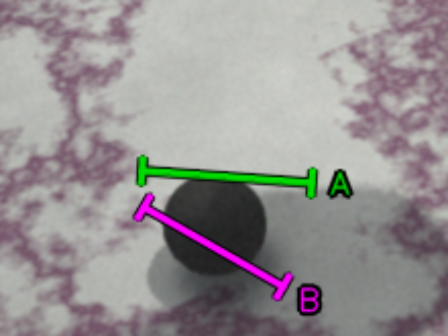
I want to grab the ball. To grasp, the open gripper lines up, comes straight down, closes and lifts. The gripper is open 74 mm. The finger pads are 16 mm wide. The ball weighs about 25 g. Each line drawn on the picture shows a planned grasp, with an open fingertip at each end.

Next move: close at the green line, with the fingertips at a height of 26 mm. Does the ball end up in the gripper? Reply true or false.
false
